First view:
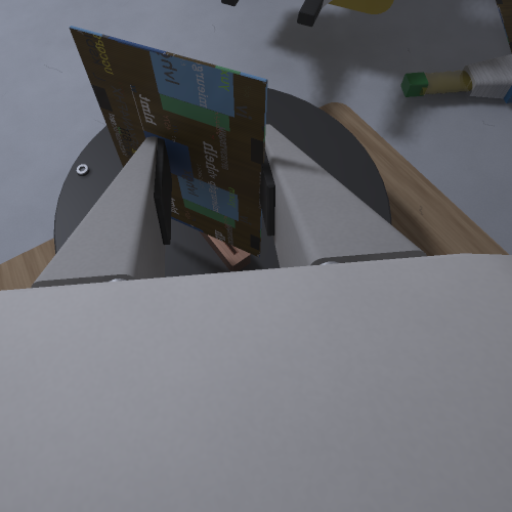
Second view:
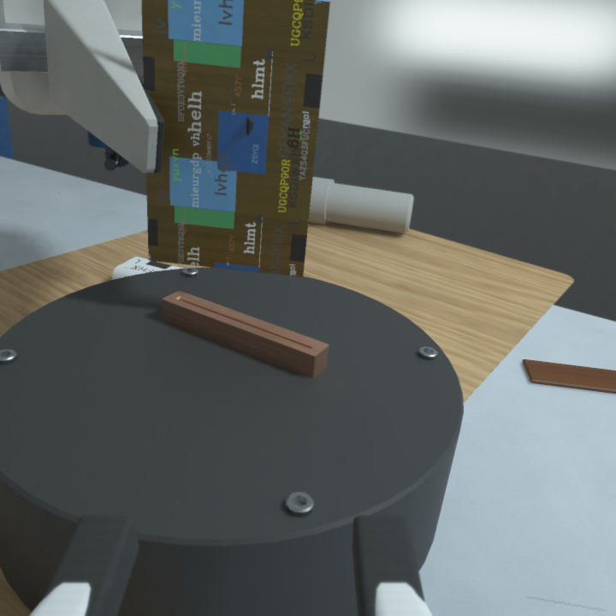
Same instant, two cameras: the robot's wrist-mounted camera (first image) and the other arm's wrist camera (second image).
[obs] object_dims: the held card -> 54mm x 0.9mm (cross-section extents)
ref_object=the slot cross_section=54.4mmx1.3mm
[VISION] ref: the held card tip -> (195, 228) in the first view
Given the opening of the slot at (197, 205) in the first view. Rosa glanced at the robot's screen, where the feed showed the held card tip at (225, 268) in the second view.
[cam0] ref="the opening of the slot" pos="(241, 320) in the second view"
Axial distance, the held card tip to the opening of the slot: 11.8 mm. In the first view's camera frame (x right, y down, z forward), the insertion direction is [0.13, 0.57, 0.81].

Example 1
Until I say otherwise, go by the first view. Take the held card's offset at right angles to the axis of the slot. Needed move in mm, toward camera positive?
-17 mm
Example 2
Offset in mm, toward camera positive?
17 mm
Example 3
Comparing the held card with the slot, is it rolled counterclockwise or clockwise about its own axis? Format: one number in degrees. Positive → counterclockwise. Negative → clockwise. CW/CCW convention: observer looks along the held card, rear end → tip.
27
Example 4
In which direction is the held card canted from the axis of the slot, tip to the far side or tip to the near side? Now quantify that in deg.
1° to the near side
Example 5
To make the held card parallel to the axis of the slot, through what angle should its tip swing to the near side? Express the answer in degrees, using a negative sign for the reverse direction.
-1
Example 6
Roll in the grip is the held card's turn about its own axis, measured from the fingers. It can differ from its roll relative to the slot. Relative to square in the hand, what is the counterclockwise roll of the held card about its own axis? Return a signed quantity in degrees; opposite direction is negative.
-32
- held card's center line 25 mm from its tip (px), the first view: (187, 193)
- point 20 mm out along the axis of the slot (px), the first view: (193, 179)
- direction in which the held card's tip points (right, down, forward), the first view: [0.13, 0.58, 0.80]
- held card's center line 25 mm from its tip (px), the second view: (228, 199)
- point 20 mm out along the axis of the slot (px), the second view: (243, 265)
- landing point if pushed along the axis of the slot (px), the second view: (225, 299)
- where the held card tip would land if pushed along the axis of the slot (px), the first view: (197, 241)
